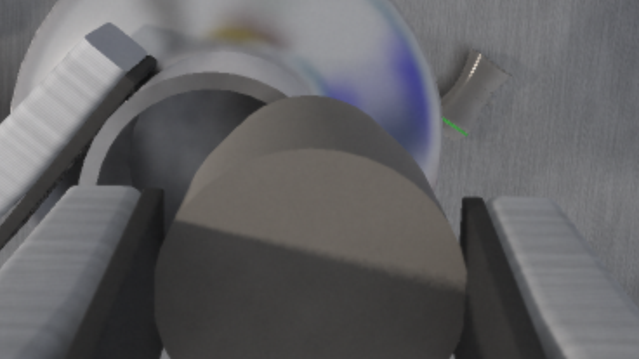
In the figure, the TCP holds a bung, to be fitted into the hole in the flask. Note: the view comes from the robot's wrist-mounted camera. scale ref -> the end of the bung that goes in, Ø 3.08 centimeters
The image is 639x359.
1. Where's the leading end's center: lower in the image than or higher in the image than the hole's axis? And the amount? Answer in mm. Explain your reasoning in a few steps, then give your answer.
Leading end at (309, 184), hole at (211, 203)
Gap along the axis ≈ 2.1 mm
Pushed straight in, it lands at (308, 181)
Its miss has a component of 21.2 px up in the image
Scale that way ≈ 7.24 px/mm
Offset = 21.2 / 7.24 = 2.9 mm
Answer: higher, 2.9 mm
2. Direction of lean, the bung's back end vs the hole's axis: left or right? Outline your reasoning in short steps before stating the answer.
Leading end at (309, 184)
30 mm back along its center line: (310, 288)
If it were straight, that would be at (318, 245)
The difference has a component of 8.1 px left
At about 9.52 px/mm, that's 8.1 / 9.52 = 0.9 mm
Its back end leans asin(0.9 / 30) = 2° that way, so its leading end points right
Answer: left
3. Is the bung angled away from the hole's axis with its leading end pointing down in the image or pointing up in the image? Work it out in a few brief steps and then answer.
Leading end at (309, 184)
30 mm back along its center line: (310, 288)
If it were straight, that would be at (318, 245)
The difference has a component of 43.6 px down in the image
At about 9.31 px/mm, that's 43.6 / 9.31 = 4.7 mm
Its back end leans asin(4.7 / 30) = 9° that way, so its leading end points up in the image
Answer: up
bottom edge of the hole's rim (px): (212, 315)
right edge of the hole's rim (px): (326, 202)
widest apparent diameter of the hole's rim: 231 px
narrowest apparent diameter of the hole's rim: 225 px
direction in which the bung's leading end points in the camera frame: [-0.02, -0.24, 0.97]
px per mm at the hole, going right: 7.4
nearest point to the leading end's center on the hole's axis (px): (210, 207)
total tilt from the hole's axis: 9 degrees
